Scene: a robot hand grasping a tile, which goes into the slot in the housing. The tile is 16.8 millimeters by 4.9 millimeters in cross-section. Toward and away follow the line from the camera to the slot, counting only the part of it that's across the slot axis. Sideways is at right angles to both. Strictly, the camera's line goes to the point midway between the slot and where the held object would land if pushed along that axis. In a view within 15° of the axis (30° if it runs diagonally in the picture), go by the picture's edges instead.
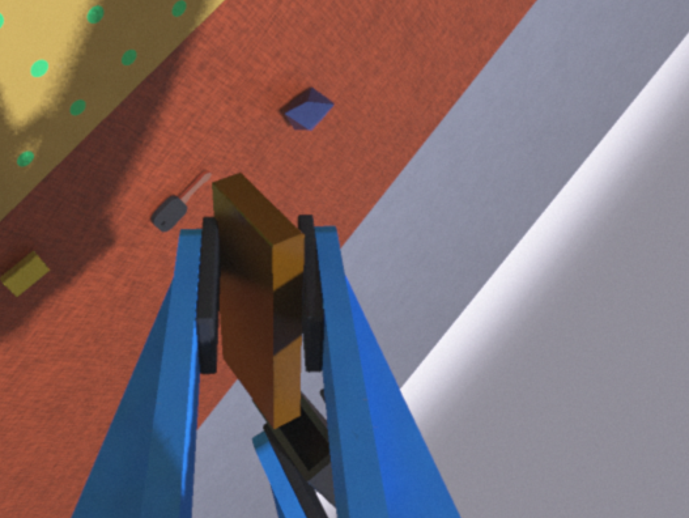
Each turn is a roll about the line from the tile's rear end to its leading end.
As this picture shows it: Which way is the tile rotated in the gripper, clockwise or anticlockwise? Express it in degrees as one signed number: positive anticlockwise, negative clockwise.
30
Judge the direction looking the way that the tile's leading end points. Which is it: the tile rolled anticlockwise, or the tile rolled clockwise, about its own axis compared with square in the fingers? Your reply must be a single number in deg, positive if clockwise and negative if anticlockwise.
-30
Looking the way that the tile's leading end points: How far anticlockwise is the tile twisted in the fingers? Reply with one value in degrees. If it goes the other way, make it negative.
30
